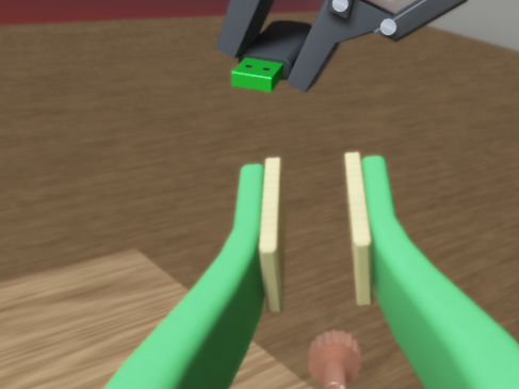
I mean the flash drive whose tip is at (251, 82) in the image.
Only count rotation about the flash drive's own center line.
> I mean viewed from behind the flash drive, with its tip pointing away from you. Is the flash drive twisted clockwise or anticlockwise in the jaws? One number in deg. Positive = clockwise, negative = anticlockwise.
+19

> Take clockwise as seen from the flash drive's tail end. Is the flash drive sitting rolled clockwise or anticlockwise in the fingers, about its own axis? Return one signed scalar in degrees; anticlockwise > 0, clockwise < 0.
-19

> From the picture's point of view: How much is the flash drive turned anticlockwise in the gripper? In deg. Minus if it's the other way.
+19

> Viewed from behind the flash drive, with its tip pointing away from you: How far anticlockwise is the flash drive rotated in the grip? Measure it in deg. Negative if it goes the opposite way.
-19
